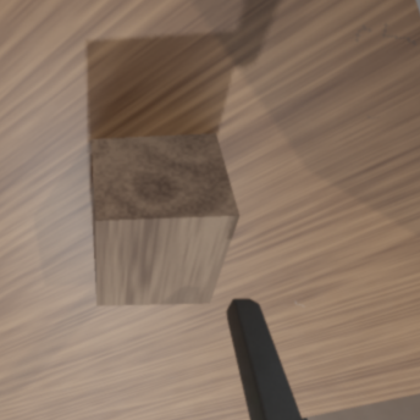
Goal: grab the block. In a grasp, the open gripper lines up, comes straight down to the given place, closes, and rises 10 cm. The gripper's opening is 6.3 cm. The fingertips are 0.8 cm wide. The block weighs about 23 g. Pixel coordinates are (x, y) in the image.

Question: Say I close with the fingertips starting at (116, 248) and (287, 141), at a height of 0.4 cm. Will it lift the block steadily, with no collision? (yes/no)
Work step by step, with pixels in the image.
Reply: Way in: clear.
The fingers overlap it by 2.4 cm from their tips.
They meet a corner or a slope.
That's too steep for friction to hold.
Answer: no
